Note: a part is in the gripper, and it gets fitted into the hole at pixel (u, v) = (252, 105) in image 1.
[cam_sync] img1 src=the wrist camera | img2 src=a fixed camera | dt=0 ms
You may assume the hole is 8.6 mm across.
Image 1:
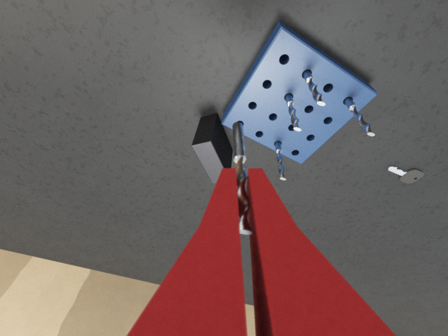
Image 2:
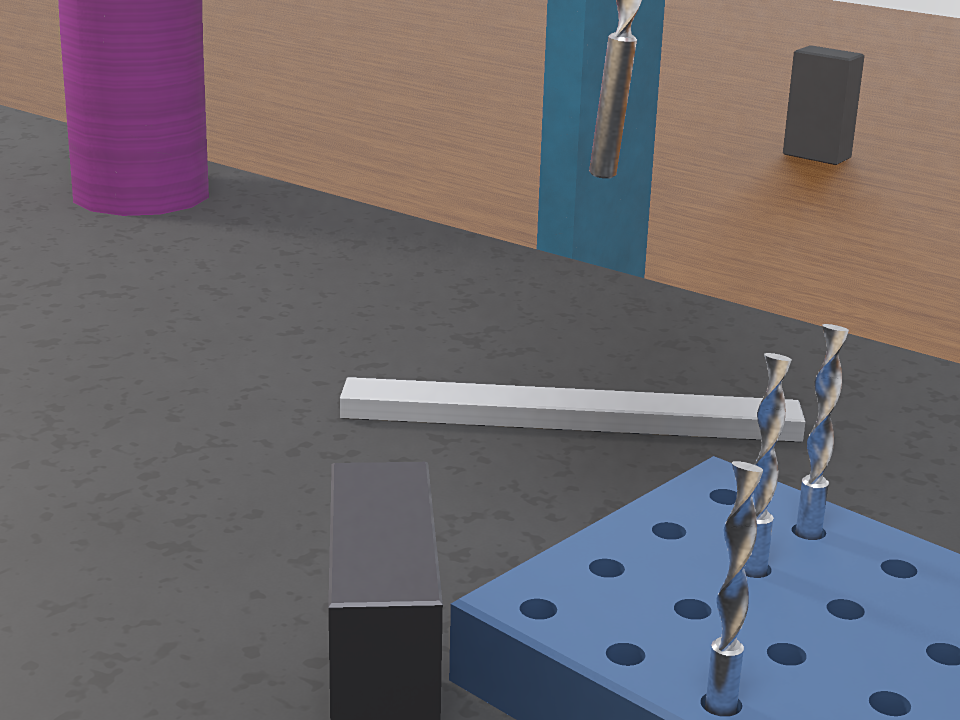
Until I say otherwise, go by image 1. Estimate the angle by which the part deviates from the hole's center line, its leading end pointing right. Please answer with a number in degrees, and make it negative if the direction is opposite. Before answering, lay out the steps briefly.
Leading end at [237, 125]
50 mm back along its center line: [241, 185]
If it were straight, that would be at [232, 185]
The difference has a component of 9.1 px right
At about 2.2 px/mm, that's 9.1 / 2.2 = 4.1 mm
Its tail end leans asin(4.1 / 50) = 5° that way, so its leading end points left
Answer: -5

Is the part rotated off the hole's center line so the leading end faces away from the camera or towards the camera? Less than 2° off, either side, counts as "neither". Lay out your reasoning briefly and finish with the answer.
Leading end at [237, 125]
50 mm back along its center line: [241, 185]
If it were straight, that would be at [232, 185]
The difference has a component of 0.4 px towards the camera
At about 1.48 px/mm, that's 0.4 / 1.48 = 0.3 mm
Its tail end leans asin(0.3 / 50) = 0° that way
Answer: neither

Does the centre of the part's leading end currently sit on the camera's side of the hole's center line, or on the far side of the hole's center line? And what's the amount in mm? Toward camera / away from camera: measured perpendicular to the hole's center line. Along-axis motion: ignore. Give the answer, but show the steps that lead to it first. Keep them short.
Image 1: leading end at [237, 125], hole at [252, 105]
Image 2: leading end at [602, 175], hole at [606, 568]
Let g be the gap along the axis, d the offset away from image 1's camera, and s the offset to the right in image 1
s ≈ -11.0 mm
In image 1 it looks 11.6 mm out along the axis: 0.46 g + 0.89 d + 0.05 s = 11.6
In image 2 it looks 91.8 mm out along the axis: 0.85 g - 0.52 d - 0.06 s = 91.8
Solving: g = 87.8 mm, d = -31.7 mm
Answer: 31.7 mm to the camera's side
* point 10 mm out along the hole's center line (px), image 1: [252, 110]
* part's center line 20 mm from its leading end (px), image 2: [614, 92]
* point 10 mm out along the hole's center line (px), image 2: [609, 531]
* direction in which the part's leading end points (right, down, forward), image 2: [-0.11, 0.91, 0.41]
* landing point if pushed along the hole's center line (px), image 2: [582, 499]
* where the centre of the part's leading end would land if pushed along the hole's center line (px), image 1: [241, 73]

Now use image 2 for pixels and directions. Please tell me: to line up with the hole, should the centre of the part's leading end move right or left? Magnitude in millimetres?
7.1 mm right

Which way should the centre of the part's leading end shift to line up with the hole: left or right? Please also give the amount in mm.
7.1 mm right
